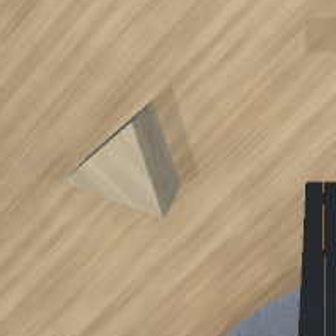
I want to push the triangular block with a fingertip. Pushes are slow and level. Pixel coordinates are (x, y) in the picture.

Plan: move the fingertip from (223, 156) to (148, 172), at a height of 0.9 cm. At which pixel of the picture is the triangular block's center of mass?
(130, 160)

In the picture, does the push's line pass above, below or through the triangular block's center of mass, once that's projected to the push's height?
Below it

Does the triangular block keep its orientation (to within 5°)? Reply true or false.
false
